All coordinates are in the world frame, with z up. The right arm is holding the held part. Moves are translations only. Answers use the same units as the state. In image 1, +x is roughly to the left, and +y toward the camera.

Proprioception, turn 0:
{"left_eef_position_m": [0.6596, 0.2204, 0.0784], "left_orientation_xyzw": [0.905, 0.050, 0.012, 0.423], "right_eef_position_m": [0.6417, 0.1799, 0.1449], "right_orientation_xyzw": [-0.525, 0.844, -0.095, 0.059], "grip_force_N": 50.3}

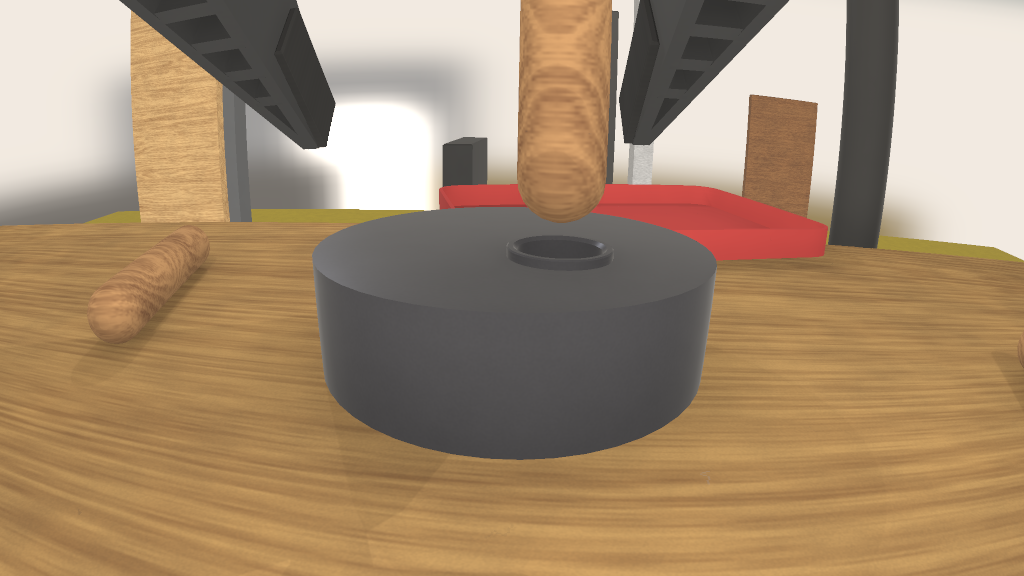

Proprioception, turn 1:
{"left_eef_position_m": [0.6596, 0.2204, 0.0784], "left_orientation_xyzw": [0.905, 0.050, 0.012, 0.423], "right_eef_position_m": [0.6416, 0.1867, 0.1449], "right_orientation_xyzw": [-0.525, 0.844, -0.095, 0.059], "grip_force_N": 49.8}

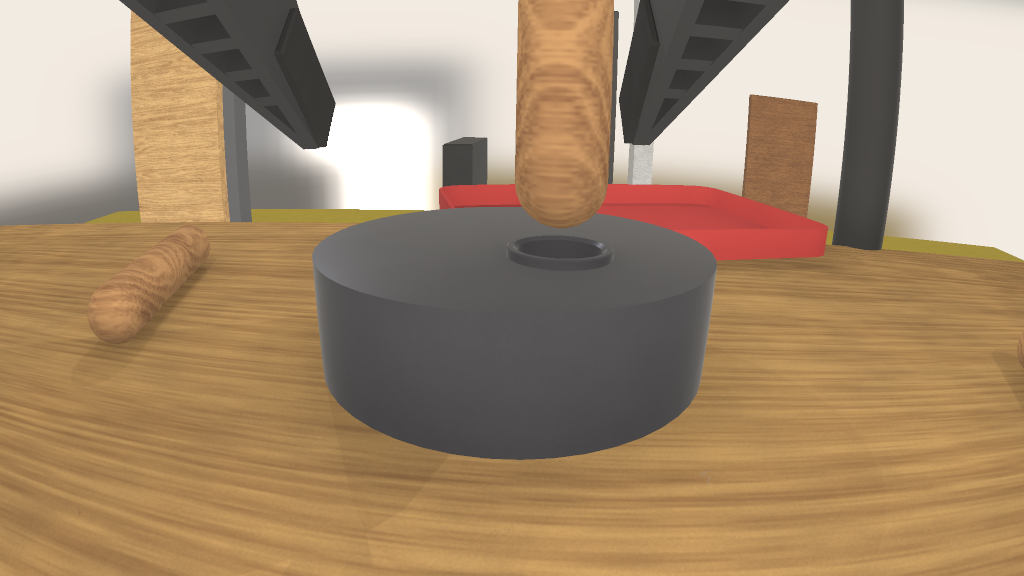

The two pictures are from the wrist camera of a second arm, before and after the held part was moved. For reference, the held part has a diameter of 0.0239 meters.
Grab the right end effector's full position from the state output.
[0.6416, 0.1867, 0.1449]
